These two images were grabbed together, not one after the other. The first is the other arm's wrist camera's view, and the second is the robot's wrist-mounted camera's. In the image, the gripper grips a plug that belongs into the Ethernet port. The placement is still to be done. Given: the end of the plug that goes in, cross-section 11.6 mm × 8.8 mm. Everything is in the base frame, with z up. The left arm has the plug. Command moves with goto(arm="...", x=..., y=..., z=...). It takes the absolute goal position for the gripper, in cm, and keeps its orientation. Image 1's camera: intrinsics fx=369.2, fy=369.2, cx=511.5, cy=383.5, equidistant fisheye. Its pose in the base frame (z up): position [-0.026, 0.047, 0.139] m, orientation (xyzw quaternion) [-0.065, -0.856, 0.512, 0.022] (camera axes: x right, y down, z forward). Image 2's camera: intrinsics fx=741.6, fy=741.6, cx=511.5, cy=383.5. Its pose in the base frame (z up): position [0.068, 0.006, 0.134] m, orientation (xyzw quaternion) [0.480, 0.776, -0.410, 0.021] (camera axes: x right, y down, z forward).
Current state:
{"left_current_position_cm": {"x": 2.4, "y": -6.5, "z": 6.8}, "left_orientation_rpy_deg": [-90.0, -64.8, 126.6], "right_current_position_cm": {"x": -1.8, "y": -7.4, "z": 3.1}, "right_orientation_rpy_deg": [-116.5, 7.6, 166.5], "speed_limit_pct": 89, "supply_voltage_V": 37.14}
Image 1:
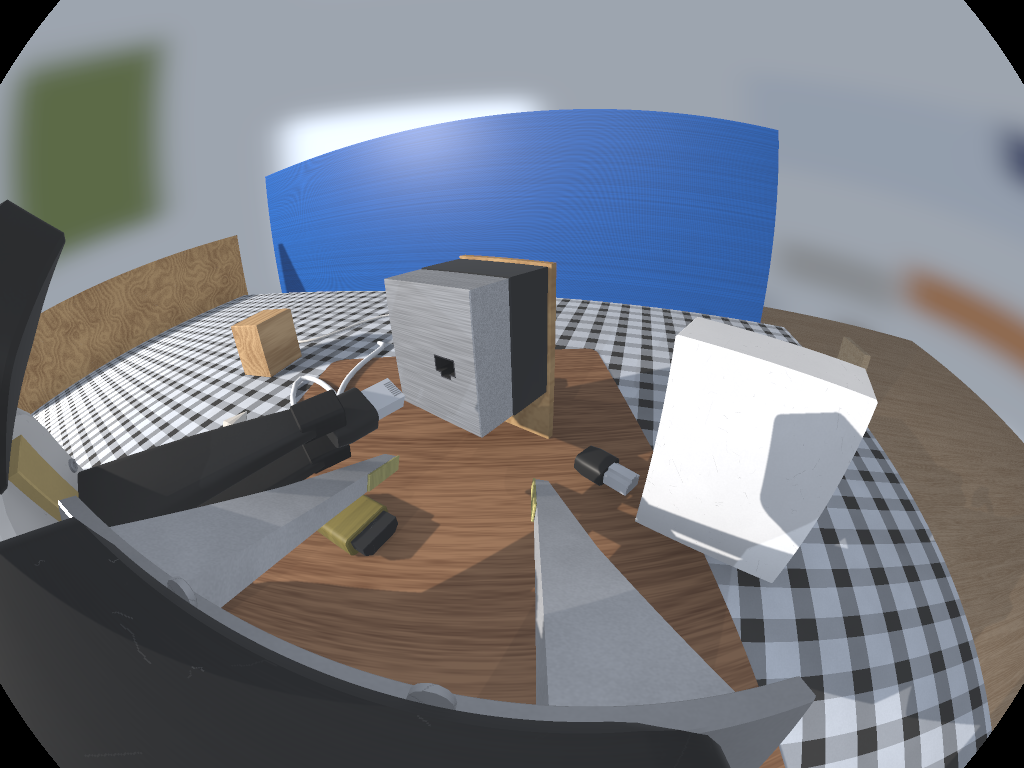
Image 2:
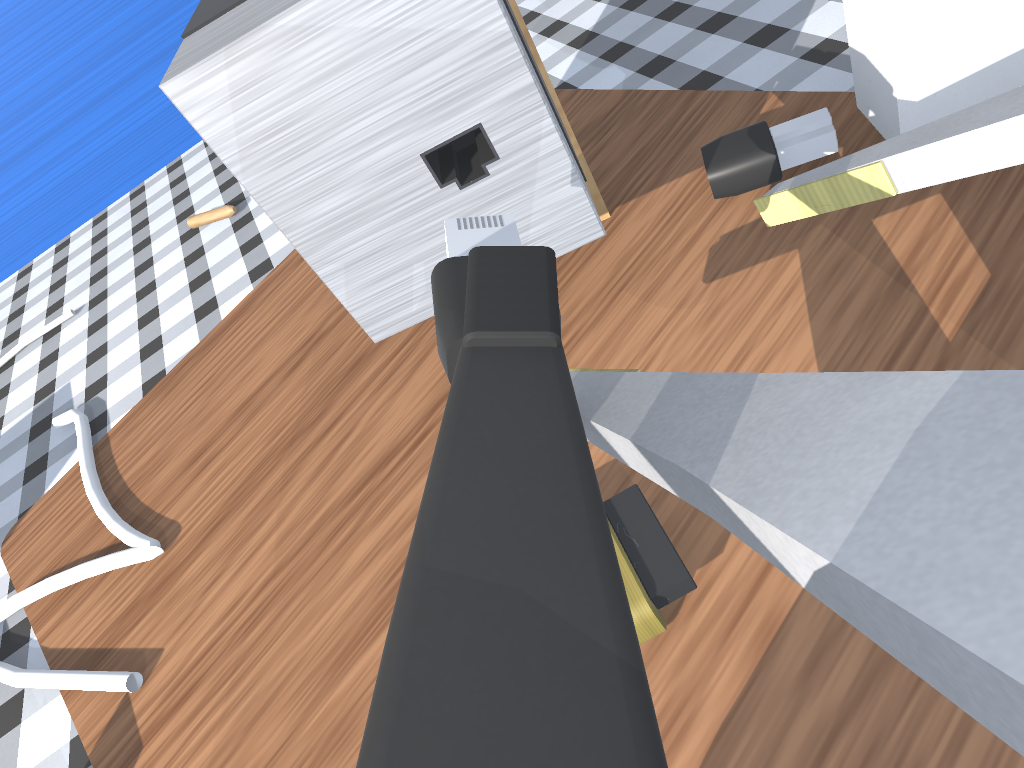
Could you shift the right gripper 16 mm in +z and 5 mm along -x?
goto(arm="right", x=-2.3, y=-7.4, z=4.7)
